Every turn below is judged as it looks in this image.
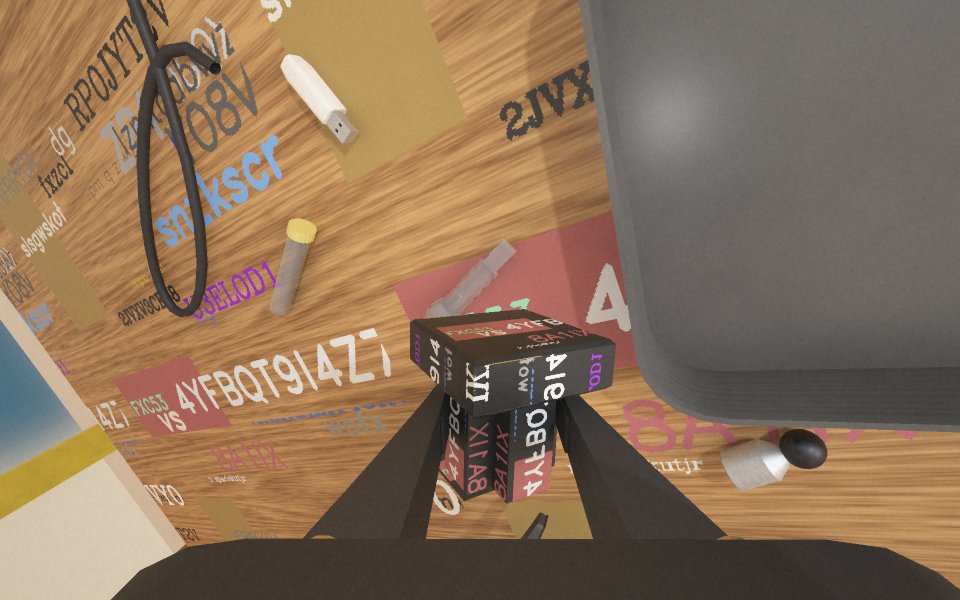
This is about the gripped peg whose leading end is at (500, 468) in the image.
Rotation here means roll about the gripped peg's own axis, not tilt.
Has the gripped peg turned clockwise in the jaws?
No

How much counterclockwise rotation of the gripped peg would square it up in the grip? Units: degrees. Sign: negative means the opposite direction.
-29.9
